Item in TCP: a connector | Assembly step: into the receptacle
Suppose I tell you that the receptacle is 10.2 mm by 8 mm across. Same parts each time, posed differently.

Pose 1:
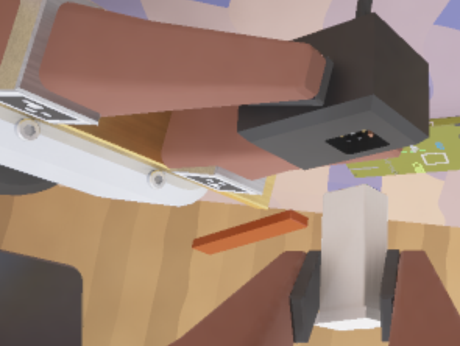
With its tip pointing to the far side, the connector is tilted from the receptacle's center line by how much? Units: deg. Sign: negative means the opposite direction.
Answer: 1
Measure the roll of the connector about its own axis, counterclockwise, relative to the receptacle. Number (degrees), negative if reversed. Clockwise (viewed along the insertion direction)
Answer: 2
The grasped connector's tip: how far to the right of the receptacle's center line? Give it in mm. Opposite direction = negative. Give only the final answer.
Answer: 0
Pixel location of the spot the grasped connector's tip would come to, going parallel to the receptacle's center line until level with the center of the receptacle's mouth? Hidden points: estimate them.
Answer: (356, 138)

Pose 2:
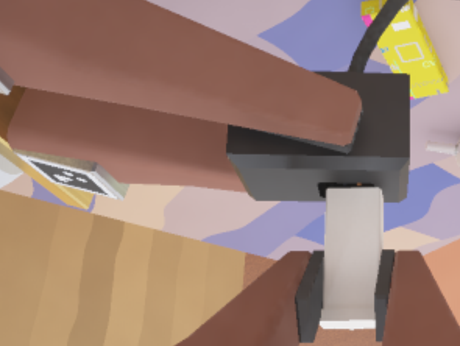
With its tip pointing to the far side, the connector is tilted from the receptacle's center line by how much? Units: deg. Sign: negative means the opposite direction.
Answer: 0
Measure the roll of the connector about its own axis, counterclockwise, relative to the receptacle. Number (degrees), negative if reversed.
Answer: 4
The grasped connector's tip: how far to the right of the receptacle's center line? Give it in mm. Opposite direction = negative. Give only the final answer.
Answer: 2
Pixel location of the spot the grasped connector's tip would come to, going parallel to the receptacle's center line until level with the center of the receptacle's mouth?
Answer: (355, 189)

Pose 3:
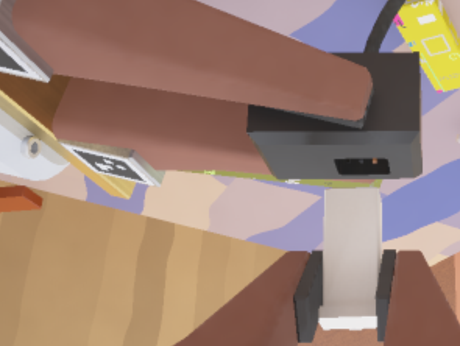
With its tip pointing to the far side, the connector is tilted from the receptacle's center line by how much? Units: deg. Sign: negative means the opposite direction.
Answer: 4
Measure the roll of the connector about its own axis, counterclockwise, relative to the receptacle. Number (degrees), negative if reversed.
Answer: 0
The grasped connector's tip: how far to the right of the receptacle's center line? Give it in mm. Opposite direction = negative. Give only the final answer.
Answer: -2
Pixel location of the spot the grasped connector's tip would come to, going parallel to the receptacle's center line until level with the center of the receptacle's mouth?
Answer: (354, 158)

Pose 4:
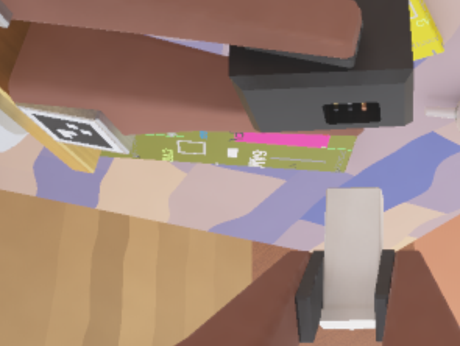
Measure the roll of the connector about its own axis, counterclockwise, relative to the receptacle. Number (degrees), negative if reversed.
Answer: 3
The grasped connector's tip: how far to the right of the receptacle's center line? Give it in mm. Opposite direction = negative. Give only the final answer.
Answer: 0
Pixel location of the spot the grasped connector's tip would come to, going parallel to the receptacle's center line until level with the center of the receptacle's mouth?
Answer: (352, 123)

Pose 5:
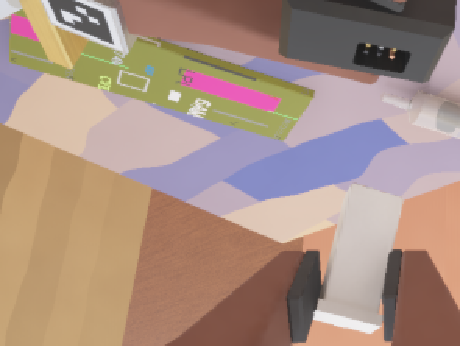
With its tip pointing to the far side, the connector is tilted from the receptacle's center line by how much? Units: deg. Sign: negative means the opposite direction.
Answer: 1
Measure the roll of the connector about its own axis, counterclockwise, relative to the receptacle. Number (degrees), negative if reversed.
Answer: -4
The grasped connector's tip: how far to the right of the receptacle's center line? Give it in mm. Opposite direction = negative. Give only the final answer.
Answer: 1
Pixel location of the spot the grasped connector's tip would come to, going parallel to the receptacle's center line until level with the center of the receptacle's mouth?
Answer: (384, 64)

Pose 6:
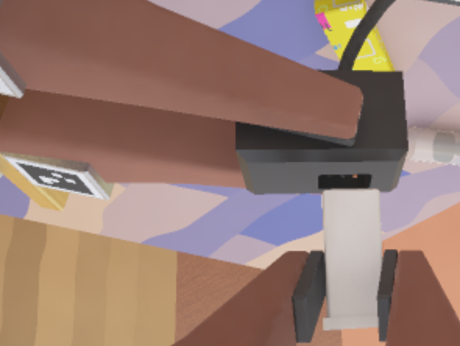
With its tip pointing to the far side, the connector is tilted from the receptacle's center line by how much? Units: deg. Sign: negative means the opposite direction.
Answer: -11
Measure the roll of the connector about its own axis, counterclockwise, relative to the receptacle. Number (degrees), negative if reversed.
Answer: -1
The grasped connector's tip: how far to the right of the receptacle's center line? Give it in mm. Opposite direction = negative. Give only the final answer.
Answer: 1
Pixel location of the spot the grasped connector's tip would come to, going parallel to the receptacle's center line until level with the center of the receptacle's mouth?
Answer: (348, 159)
